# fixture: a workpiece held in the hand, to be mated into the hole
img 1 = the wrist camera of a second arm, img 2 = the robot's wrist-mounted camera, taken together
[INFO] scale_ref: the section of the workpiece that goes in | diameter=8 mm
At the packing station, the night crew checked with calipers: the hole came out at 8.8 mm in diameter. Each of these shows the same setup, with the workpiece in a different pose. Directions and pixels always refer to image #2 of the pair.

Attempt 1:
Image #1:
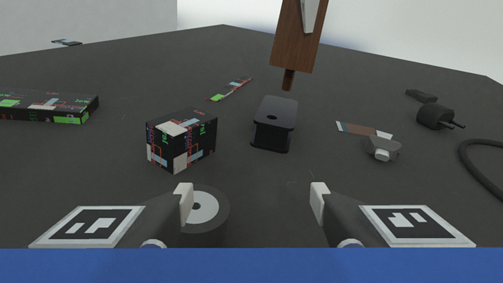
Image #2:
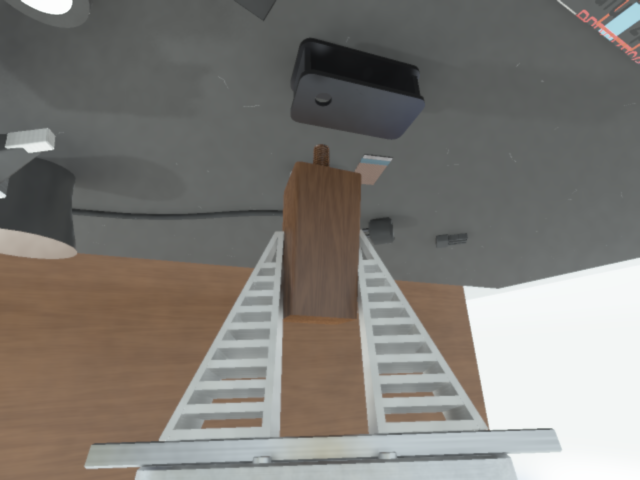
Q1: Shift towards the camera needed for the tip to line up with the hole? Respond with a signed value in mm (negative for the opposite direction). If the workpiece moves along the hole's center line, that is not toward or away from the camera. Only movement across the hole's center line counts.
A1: 6
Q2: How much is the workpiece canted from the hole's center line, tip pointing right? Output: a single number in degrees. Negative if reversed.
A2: 3
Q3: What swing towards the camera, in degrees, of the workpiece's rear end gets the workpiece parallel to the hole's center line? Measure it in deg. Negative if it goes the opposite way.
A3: 0
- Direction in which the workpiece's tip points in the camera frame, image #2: [0.03, -0.94, 0.34]
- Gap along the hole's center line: 24 mm

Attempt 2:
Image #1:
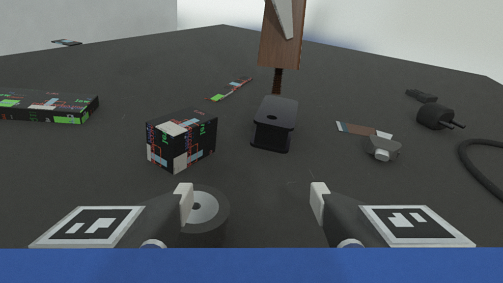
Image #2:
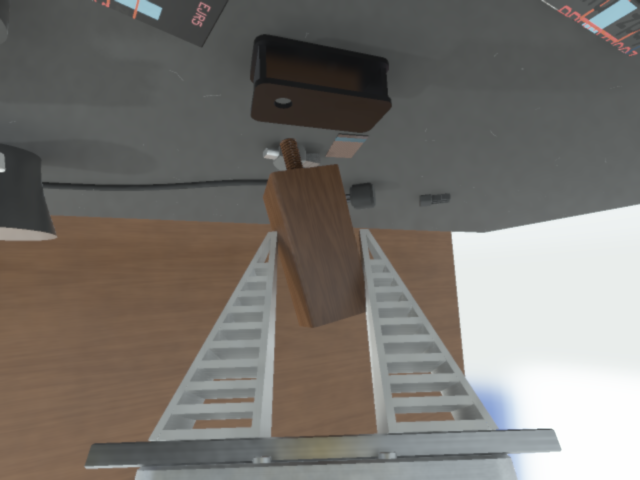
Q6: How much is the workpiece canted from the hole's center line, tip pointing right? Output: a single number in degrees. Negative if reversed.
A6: -12
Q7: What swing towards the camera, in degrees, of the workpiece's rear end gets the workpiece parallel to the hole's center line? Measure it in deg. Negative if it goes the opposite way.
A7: -3
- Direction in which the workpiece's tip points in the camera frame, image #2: [-0.25, -0.96, 0.14]
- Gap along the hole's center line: 19 mm
